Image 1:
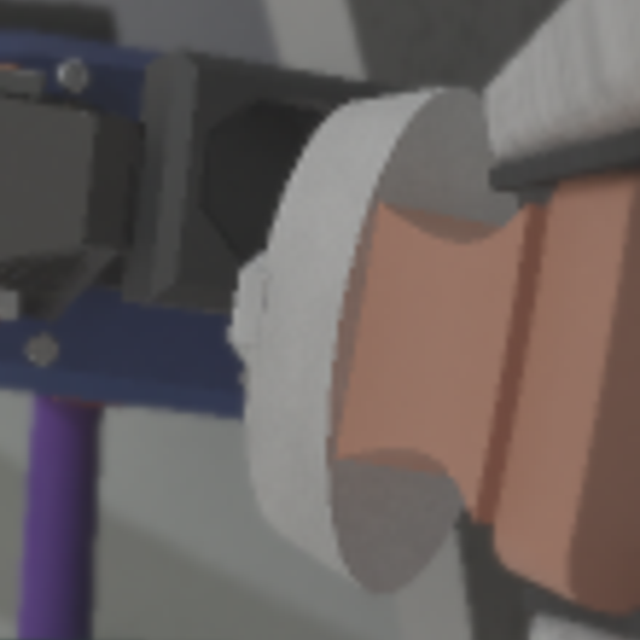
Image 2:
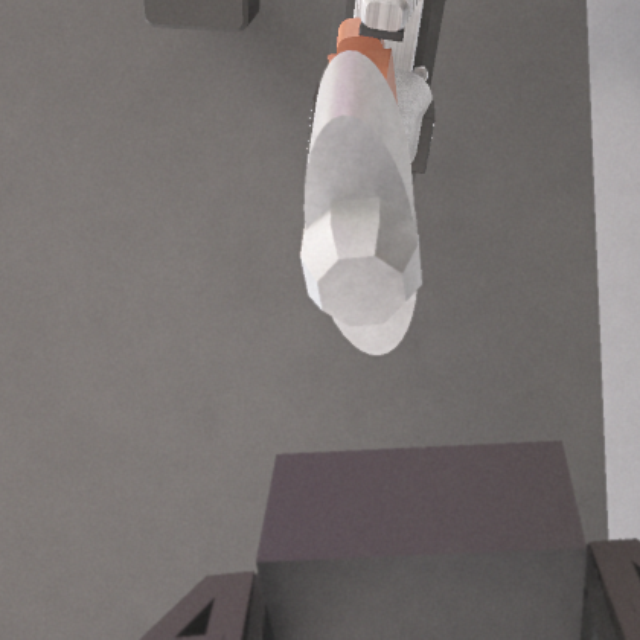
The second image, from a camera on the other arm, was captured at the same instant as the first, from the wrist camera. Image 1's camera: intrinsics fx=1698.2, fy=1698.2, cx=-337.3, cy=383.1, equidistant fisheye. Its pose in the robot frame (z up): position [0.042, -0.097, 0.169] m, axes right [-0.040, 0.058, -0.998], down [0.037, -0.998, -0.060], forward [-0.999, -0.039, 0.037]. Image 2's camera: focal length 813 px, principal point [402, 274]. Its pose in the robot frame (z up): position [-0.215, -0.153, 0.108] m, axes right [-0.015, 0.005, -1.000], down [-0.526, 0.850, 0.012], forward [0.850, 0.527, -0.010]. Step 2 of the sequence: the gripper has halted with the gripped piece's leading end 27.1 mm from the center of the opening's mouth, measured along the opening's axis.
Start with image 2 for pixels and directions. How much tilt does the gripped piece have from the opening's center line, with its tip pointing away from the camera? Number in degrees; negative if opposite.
4
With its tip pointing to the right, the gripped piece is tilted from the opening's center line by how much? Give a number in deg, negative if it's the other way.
2
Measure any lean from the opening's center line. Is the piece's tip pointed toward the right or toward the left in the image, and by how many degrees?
Toward the right, 2°
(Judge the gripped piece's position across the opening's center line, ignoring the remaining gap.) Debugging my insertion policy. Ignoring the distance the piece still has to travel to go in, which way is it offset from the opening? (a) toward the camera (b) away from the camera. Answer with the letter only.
a
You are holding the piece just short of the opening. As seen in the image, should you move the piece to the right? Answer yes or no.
Yes
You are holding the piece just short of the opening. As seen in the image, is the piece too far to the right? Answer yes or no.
No
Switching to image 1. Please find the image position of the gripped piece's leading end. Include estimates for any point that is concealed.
[296, 314]
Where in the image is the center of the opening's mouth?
[285, 182]
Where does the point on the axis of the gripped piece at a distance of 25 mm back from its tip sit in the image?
[384, 333]
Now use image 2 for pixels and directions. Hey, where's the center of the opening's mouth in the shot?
[421, 533]
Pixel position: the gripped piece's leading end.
[361, 292]
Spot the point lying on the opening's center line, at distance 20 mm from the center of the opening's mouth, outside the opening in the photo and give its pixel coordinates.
[419, 417]
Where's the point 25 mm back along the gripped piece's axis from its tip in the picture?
[364, 198]
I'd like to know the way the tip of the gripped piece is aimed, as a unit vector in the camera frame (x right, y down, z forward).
[0.03, 0.58, -0.81]
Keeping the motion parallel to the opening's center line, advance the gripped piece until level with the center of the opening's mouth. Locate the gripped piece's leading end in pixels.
[349, 430]
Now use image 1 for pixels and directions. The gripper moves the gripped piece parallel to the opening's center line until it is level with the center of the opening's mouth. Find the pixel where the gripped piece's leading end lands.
[216, 314]
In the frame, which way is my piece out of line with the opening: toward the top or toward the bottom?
bottom
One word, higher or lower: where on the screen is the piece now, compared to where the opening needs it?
lower
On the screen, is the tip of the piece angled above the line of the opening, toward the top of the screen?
Yes
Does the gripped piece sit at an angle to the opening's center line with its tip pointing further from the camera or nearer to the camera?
further
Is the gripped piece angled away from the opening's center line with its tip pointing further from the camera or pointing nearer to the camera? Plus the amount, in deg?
further, 2 deg
